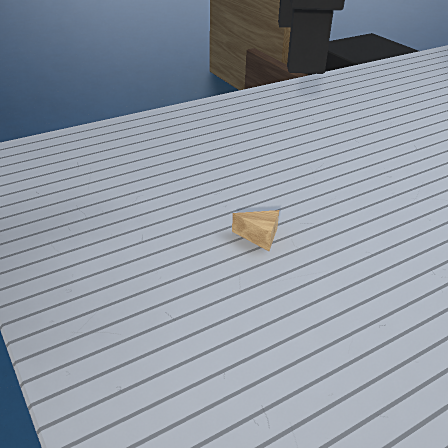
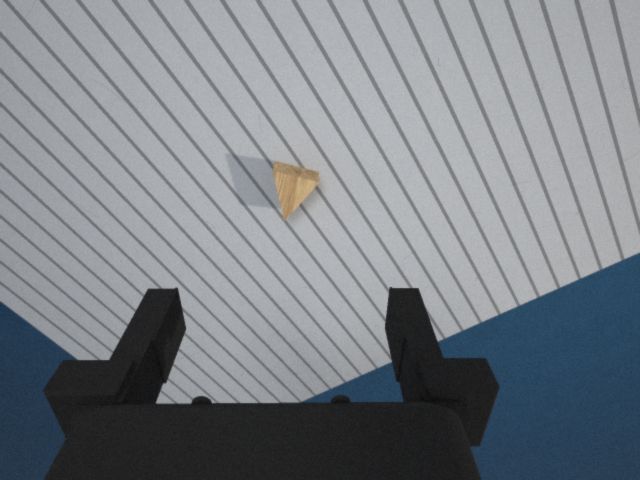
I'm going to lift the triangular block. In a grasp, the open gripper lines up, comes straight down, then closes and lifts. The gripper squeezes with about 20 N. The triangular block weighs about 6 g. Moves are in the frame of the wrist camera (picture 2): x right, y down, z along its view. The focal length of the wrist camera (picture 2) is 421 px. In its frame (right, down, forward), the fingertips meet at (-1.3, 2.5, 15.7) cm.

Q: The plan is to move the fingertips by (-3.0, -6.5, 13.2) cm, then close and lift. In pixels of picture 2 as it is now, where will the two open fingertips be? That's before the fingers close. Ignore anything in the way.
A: (202, 181) and (313, 181)

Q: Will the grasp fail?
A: Yes.

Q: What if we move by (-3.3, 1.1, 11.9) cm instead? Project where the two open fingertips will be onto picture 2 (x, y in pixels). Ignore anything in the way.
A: (191, 295) and (308, 295)

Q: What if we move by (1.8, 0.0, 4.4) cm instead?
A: (251, 293) and (410, 292)
